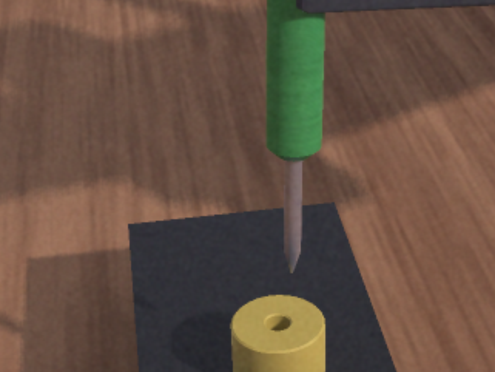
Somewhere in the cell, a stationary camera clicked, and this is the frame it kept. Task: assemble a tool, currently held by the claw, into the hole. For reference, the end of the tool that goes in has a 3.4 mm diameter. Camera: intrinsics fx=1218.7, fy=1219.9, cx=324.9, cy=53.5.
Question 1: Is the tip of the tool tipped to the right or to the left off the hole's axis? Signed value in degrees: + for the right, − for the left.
-2

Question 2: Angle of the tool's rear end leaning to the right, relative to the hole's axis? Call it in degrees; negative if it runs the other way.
2

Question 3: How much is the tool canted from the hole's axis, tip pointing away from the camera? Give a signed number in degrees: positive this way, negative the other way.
-1

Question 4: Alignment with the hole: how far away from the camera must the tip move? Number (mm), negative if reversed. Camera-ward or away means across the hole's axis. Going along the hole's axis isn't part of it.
1

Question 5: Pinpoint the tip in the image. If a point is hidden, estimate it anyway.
[291, 272]

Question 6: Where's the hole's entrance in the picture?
[277, 321]

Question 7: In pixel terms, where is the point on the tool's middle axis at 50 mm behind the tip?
[295, 35]

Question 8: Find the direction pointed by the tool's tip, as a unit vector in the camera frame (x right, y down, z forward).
[-0.02, 0.92, 0.39]

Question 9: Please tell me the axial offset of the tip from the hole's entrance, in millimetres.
12 mm

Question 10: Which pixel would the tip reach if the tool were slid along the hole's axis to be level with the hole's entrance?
[292, 323]
